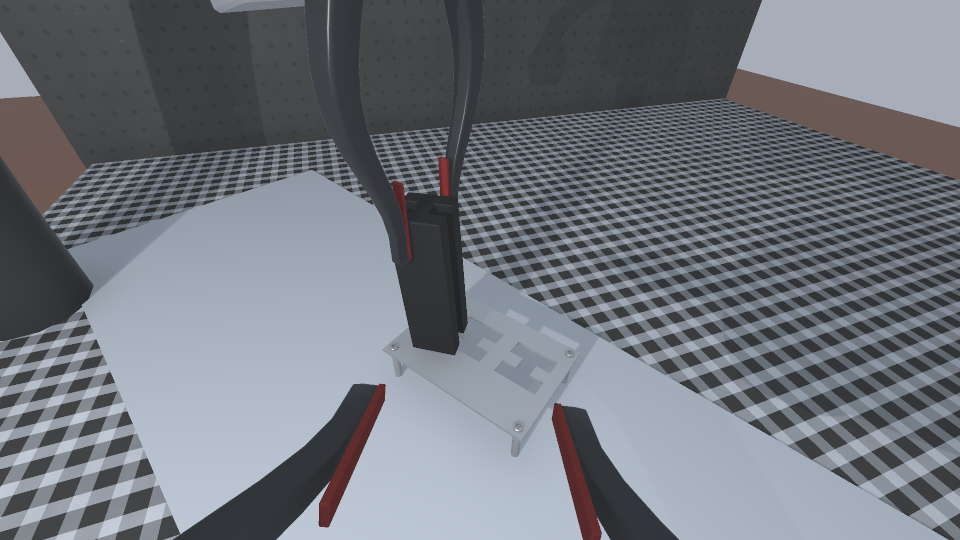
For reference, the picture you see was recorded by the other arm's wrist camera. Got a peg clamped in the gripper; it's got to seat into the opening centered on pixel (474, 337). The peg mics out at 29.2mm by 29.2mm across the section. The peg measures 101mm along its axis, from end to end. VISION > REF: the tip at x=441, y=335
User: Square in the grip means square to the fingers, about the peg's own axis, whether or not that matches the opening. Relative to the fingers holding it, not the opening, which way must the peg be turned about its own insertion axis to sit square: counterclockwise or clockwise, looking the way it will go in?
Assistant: Clockwise

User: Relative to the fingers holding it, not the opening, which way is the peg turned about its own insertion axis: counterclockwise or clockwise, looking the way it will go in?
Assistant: Counterclockwise

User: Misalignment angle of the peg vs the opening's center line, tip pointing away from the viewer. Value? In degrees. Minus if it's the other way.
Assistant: 1

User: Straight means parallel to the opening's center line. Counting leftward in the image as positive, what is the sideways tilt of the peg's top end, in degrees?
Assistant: 3°

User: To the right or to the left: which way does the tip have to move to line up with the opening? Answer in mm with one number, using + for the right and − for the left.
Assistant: 23

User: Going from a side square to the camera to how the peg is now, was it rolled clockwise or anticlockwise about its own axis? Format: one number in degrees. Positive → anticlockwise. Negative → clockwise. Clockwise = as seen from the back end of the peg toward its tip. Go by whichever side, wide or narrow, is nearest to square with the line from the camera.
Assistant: -26

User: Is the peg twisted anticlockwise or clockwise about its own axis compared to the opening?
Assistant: Anticlockwise

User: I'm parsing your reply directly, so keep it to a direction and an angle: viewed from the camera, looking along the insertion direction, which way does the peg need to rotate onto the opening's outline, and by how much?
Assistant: clockwise 21°
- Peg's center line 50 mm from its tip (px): x=433, y=280
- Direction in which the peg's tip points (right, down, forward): [0.03, 0.77, 0.63]
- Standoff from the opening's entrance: 3 mm
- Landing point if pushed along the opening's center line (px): x=441, y=338
